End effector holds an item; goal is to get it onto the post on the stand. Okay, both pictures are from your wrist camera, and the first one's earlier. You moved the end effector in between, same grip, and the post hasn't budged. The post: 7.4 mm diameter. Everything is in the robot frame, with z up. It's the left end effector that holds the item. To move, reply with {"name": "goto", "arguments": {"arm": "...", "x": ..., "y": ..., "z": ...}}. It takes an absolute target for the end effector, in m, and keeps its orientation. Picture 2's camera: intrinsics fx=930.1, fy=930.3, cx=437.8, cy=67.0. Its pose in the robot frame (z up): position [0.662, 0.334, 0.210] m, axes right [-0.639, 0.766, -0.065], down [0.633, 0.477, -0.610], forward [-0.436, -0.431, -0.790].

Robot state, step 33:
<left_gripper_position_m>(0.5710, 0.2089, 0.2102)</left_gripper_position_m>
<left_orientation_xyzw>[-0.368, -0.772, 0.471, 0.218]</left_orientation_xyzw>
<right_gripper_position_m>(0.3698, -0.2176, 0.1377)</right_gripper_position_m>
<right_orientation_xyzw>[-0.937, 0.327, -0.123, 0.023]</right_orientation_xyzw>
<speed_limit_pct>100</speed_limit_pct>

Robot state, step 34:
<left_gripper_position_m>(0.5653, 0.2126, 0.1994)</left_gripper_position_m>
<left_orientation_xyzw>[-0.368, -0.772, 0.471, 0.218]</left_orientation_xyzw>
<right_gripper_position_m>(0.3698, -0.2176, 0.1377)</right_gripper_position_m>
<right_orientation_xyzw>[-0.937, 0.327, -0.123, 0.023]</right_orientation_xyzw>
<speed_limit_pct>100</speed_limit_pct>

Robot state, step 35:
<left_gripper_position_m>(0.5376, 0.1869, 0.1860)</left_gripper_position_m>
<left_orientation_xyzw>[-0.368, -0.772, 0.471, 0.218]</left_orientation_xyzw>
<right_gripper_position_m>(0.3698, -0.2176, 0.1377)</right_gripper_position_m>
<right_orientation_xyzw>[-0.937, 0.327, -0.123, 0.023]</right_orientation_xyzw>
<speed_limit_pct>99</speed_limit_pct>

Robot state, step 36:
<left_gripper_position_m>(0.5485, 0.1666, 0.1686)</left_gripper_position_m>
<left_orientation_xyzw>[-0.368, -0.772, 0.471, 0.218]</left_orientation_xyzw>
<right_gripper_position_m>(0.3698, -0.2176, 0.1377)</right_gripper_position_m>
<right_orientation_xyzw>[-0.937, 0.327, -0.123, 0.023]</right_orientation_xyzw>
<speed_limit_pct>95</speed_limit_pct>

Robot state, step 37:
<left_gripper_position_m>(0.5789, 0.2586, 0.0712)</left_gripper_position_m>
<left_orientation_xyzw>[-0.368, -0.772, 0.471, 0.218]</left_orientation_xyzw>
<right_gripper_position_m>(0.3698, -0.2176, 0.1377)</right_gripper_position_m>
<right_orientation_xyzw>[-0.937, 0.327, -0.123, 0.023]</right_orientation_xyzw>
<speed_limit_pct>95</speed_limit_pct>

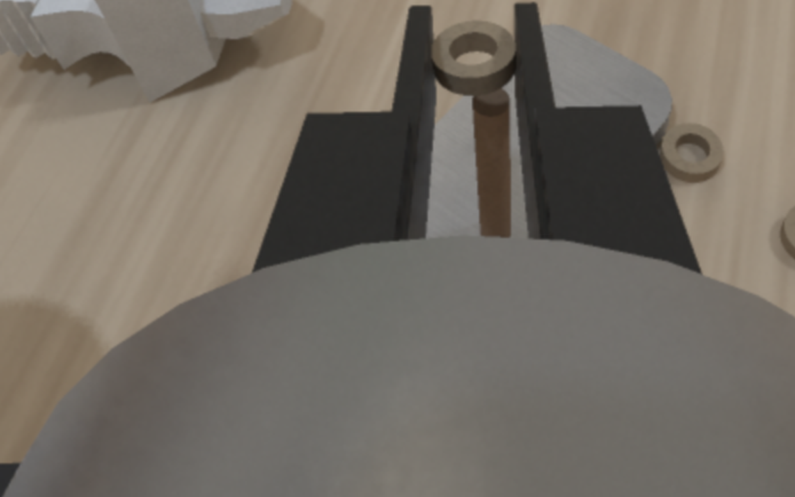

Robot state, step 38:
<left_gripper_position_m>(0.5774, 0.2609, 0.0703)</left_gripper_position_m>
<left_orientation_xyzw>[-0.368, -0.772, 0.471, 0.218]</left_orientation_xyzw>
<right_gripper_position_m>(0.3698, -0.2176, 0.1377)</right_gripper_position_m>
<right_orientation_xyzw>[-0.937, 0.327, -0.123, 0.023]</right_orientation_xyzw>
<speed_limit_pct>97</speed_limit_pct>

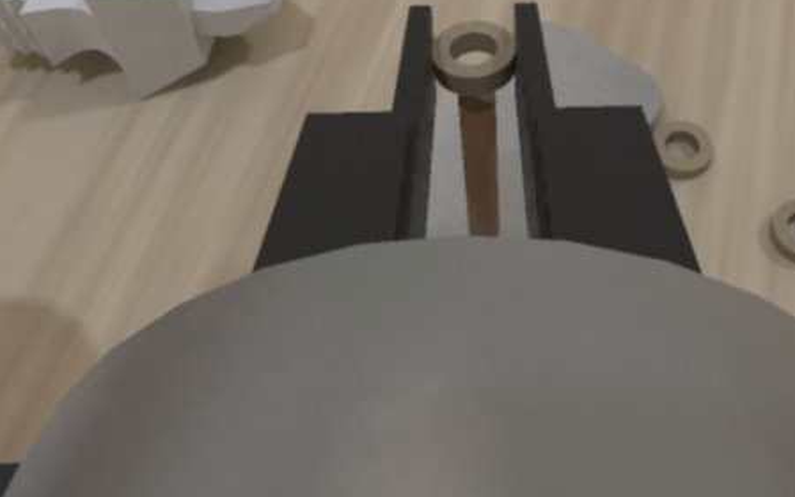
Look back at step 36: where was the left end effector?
(0.5485, 0.1666, 0.1686)

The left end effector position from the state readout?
(0.5774, 0.2609, 0.0703)

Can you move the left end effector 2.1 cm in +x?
{"name": "goto", "arguments": {"arm": "left", "x": 0.5984, "y": 0.2609, "z": 0.0703}}
